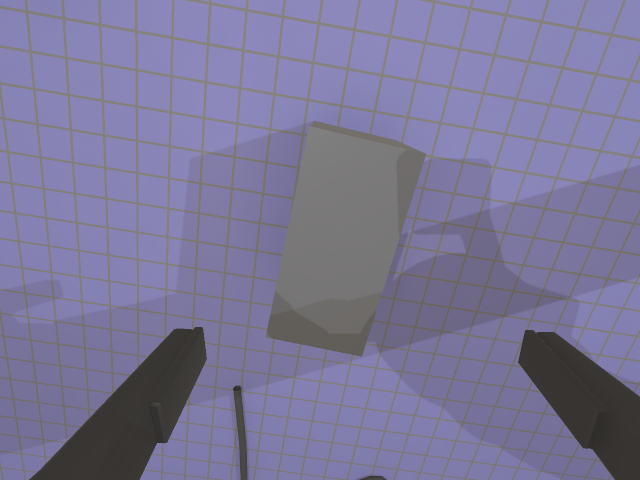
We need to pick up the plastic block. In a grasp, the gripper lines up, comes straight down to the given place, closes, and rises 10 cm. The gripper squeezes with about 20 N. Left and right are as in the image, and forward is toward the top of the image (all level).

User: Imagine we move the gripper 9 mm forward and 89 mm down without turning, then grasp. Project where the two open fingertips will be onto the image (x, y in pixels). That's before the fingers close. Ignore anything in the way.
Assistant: (260, 217) and (433, 218)

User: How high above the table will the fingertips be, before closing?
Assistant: 15 mm

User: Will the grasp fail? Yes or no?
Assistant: No

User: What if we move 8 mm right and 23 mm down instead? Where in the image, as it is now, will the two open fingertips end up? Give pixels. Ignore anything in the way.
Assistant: (252, 300) and (510, 302)

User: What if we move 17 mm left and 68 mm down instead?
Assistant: (215, 250) and (404, 251)

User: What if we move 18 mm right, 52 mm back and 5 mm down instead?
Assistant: (282, 467) and (540, 471)

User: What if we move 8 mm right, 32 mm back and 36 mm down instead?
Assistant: (263, 357) and (480, 359)
